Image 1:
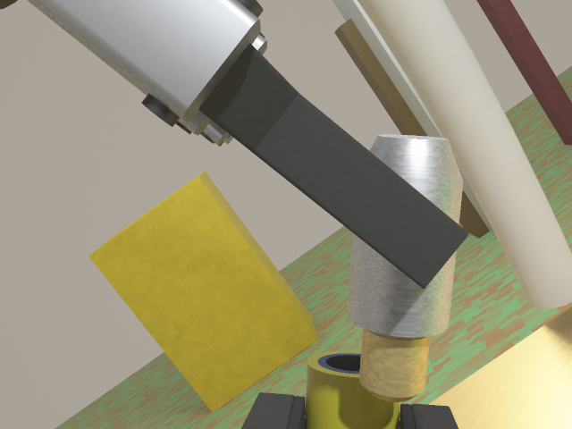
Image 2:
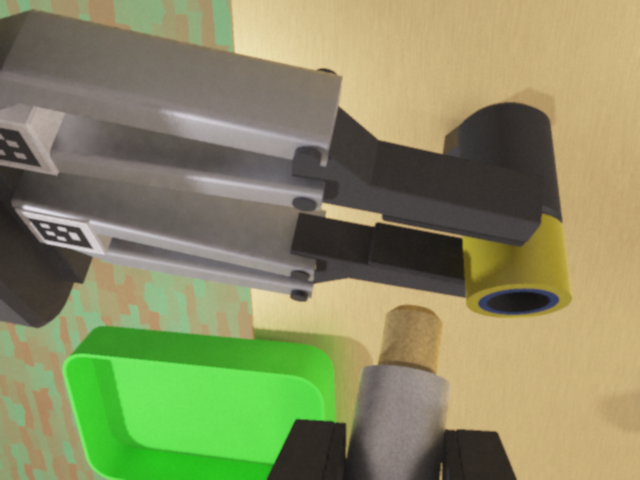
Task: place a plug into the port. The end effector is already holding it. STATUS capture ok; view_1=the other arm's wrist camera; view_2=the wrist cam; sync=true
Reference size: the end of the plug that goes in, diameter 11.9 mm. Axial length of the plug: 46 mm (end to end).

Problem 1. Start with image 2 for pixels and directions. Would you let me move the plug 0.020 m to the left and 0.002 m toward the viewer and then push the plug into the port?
Not yet. That move goes the wrong way. Tilt the plug's tail end 9° to the right, pivoting on its tip. Move the plug 0.020 m to the right and 0.002 m toward the viewer. Then slide it straight in.
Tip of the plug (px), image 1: [391, 390]
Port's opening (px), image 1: [353, 363]
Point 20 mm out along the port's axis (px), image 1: [357, 270]
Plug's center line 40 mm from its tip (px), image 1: [409, 172]
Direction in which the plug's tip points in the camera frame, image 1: [-0.05, 0.98, 0.19]
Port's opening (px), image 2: [518, 302]
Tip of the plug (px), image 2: [415, 311]
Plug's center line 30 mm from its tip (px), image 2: [393, 460]
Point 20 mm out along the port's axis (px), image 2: [526, 403]
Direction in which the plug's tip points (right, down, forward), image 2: [0.19, -0.90, 0.39]
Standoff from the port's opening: 0.001 m
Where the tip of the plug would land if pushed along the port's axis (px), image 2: [415, 308]
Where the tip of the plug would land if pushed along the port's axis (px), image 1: [391, 394]

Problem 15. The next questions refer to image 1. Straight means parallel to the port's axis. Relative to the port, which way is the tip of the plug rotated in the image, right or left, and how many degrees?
Left, 2 degrees

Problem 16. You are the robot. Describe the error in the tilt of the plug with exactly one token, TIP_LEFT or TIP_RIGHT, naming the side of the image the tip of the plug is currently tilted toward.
TIP_LEFT

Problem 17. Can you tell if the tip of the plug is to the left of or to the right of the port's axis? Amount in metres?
Right, 0.007 m
